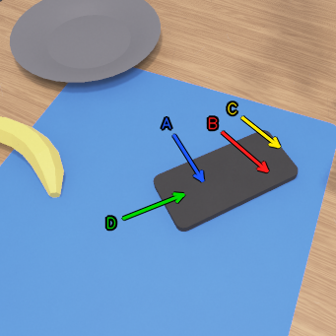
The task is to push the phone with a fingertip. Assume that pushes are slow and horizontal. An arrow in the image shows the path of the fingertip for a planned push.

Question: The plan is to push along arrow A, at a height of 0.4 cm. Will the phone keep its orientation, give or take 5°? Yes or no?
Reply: No
